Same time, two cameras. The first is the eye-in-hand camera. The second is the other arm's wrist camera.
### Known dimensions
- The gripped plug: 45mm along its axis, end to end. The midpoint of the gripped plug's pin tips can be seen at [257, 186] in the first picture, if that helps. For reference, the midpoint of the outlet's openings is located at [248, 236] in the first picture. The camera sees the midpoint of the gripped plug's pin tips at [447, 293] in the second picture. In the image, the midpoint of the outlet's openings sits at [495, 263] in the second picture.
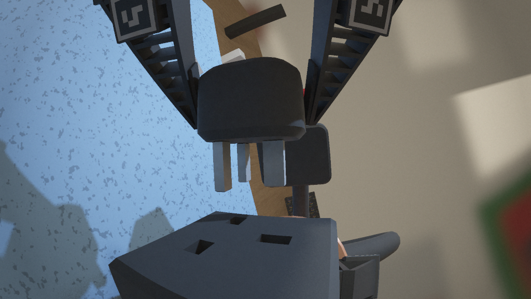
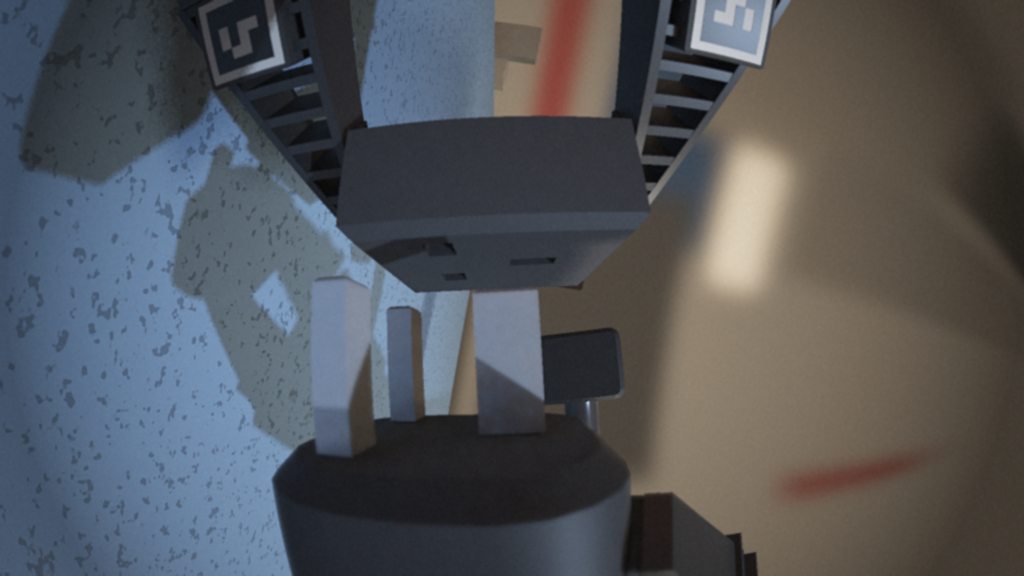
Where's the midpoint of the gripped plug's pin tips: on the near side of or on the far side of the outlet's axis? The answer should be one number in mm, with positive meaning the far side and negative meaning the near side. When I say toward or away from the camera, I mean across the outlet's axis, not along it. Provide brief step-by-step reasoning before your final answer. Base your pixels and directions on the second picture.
The second picture: tip at [447, 293], outlet at [495, 263]
The first picture: tip at [257, 186], outlet at [248, 236]
Let g be the gap along the axis, d the offset away from the second picture's camera, and s the offset to the right in the second picture
s ≈ -7.7 mm
In the second picture it looks 3.7 mm out along the axis: 0.97 g + 0.25 d + 0.01 s = 3.7
In the first picture it looks 20.0 mm out along the axis: 0.91 g - 0.37 d - 0.2 s = 20.0
Solving: g = 10.3 mm, d = -24.7 mm
=> -24.7

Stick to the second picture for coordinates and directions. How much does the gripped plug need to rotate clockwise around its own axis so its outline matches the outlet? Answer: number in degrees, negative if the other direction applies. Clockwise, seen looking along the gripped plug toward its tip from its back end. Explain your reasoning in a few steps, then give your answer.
Across its tip, its midline runs from [366, 298] to [536, 288]
Matched to the outlet, that would run from [364, 297] to [536, 289]
So it's rolled about 4° counterclockwise
=> 4
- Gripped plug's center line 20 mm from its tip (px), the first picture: [255, 136]
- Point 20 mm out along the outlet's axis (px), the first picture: [245, 167]
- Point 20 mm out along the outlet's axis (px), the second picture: [500, 363]
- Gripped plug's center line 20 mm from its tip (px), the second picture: [455, 447]
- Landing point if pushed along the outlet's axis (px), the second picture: [447, 220]
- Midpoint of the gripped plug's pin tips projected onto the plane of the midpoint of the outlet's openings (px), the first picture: [258, 210]
